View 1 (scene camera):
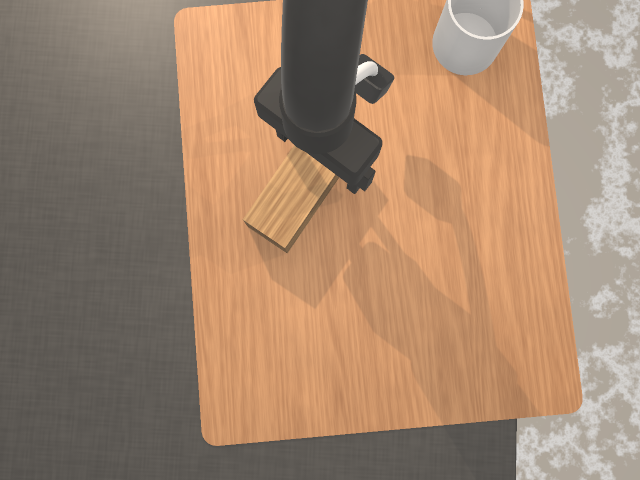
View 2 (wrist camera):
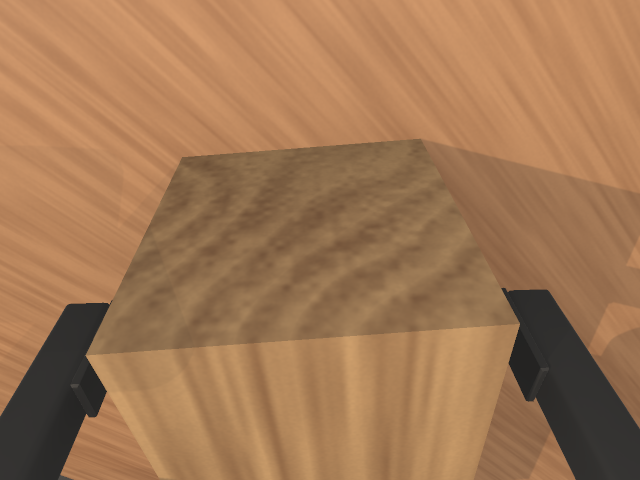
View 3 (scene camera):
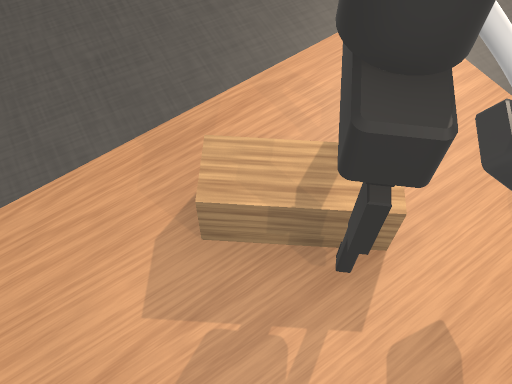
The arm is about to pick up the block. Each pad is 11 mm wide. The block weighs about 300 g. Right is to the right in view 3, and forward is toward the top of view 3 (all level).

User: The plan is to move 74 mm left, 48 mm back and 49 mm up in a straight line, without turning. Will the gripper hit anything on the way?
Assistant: Yes
